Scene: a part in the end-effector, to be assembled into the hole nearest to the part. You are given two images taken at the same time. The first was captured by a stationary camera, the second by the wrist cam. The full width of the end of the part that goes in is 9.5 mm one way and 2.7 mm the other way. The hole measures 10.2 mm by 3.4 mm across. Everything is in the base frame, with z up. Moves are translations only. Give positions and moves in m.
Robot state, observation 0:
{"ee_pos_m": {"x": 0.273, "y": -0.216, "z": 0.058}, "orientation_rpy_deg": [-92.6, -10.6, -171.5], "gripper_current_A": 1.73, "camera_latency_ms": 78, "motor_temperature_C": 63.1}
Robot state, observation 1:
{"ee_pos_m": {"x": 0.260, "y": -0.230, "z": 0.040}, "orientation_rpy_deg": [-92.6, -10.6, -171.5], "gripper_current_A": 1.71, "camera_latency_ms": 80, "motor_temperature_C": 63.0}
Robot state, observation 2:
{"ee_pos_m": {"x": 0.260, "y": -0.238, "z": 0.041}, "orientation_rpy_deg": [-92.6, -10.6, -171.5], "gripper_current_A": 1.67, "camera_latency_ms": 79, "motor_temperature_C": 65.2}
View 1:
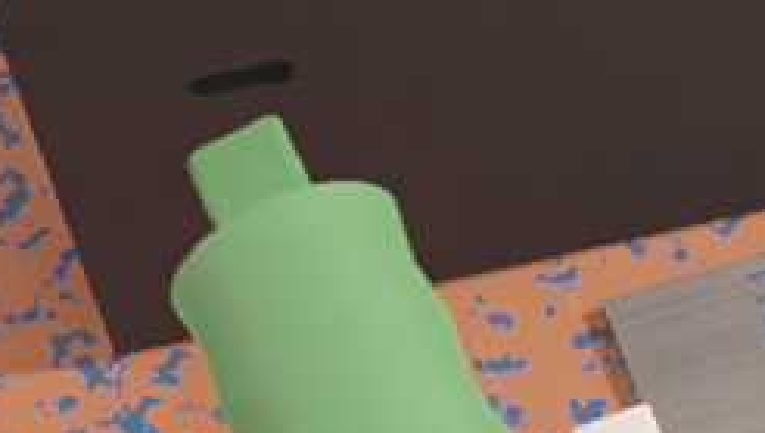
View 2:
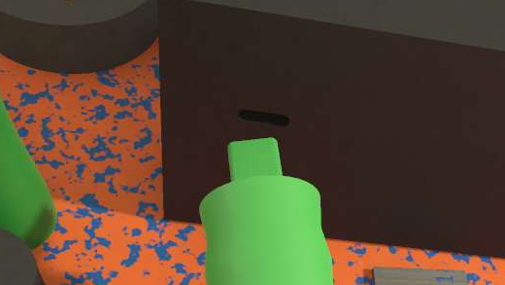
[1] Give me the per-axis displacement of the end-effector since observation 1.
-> {"x": 0.000, "y": -0.008, "z": 0.001}
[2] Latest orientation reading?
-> [-92.6, -10.6, -171.5]
